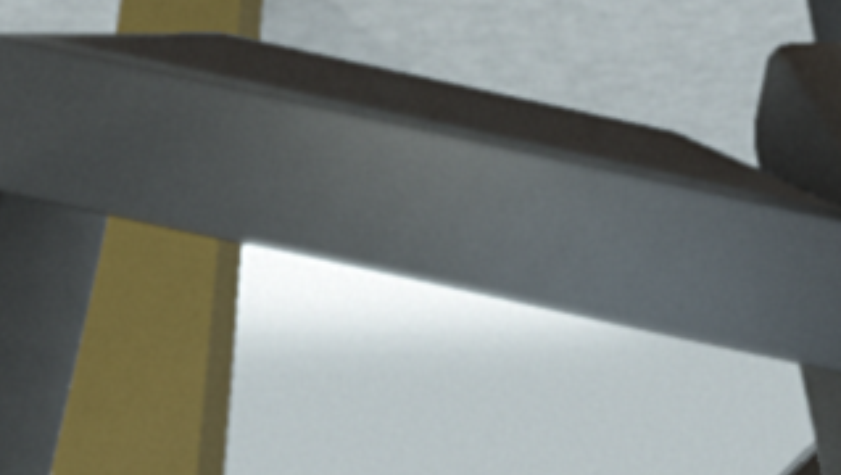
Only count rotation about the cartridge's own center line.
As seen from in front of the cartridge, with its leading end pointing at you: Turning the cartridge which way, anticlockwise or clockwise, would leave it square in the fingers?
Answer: clockwise
